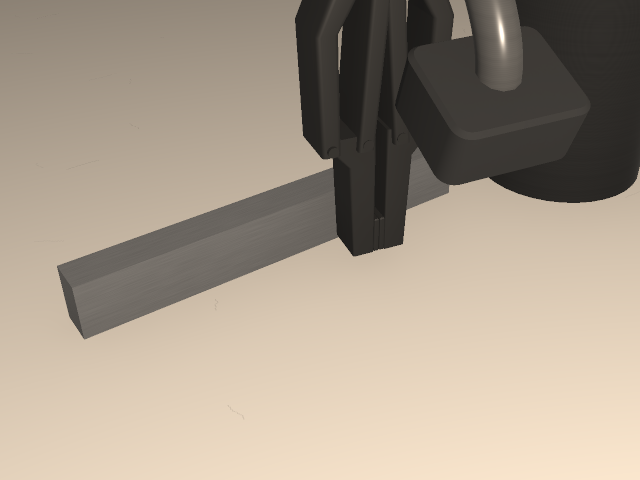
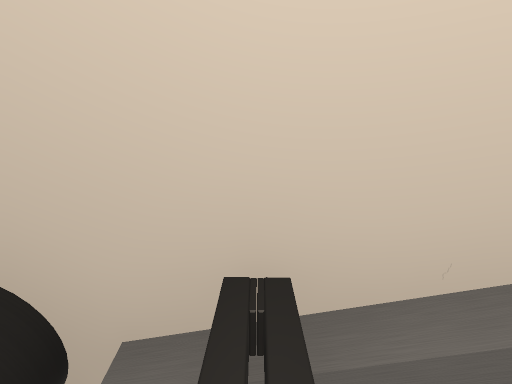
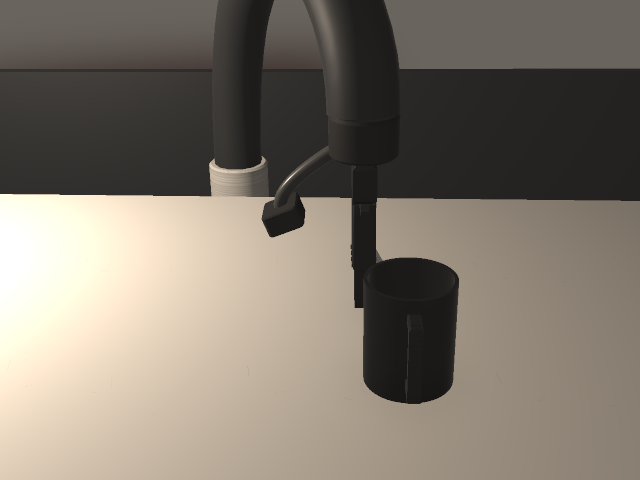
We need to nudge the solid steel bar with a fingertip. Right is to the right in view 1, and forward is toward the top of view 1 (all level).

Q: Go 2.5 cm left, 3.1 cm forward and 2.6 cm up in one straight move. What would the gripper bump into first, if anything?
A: The solid steel bar
